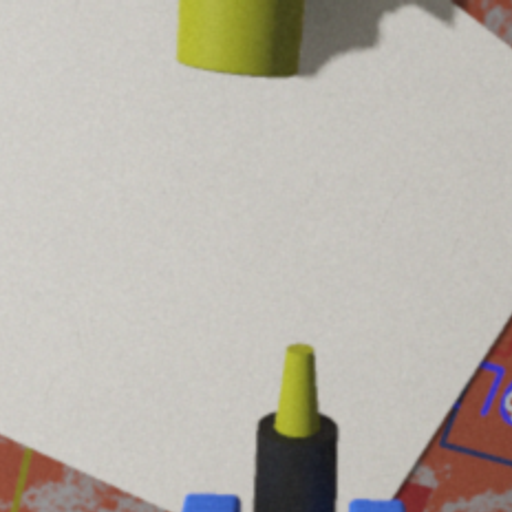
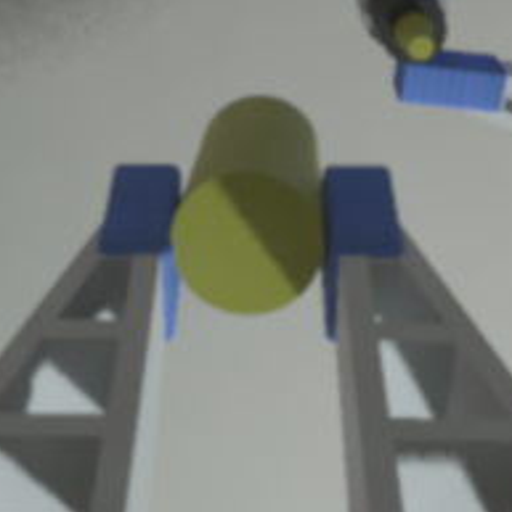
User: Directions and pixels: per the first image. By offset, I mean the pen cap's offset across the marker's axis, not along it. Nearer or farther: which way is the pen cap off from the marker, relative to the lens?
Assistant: Farther

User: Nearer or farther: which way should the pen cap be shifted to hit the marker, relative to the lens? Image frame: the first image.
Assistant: Nearer

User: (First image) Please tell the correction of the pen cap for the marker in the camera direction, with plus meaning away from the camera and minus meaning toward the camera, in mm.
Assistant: -23.8 mm

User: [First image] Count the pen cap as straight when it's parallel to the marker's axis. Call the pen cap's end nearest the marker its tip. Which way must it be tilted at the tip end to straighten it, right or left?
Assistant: right

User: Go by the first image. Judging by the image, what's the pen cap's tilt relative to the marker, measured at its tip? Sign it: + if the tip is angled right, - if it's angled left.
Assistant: -5°

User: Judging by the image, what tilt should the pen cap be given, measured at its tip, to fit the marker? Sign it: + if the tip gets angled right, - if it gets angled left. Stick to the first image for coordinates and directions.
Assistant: 5°

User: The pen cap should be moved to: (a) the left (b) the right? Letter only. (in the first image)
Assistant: b

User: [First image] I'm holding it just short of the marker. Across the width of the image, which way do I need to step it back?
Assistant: To the right.
